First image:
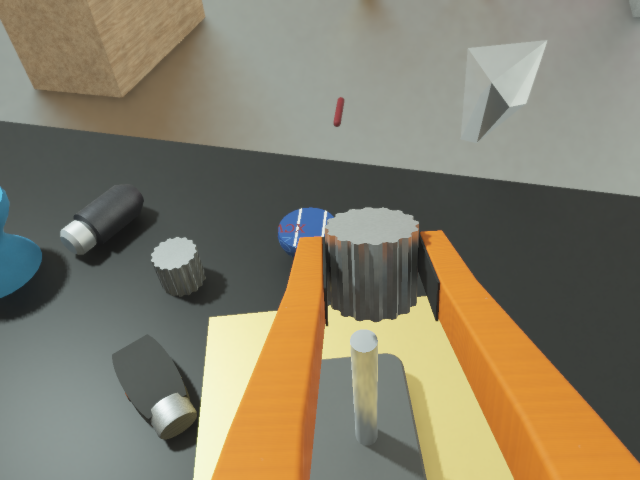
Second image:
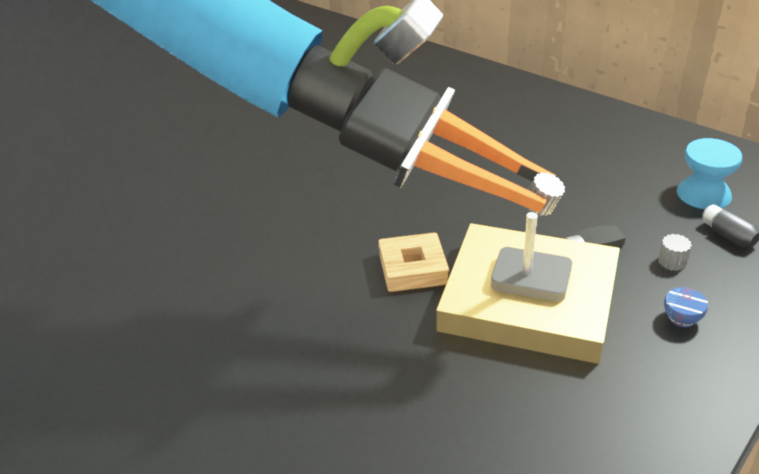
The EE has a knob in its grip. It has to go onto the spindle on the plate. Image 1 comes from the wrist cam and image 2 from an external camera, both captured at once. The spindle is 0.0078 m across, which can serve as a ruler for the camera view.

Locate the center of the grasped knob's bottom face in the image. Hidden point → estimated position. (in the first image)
[372, 297]
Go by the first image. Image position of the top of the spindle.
[363, 340]
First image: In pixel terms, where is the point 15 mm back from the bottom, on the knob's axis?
[371, 246]
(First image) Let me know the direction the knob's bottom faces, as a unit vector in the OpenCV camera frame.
[0.05, 0.91, 0.42]
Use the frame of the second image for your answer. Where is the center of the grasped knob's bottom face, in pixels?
[537, 204]
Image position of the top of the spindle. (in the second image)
[532, 215]
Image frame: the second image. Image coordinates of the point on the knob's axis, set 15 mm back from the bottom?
[546, 190]
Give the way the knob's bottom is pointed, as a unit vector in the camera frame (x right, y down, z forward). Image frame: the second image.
[-0.27, 0.66, 0.70]
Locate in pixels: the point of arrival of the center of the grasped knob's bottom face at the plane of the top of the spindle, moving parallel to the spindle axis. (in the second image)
[536, 218]
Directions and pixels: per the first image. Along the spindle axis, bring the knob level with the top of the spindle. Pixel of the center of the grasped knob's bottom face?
[372, 328]
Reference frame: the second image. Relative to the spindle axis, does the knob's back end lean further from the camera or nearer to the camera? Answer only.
Nearer
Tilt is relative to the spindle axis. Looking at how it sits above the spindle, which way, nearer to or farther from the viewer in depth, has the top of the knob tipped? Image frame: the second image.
Toward the viewer
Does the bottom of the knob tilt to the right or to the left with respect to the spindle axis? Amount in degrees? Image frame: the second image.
Left, 19°
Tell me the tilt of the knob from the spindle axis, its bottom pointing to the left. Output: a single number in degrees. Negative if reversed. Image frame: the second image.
19
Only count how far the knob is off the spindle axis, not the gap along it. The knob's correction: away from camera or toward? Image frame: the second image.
Away from the camera.
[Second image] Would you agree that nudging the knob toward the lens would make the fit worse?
Yes
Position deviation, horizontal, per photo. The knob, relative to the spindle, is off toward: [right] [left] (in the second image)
Right
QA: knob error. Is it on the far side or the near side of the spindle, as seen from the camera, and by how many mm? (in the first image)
Far side, 4 mm
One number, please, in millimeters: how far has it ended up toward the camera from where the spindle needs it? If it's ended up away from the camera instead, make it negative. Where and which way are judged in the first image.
-4 mm
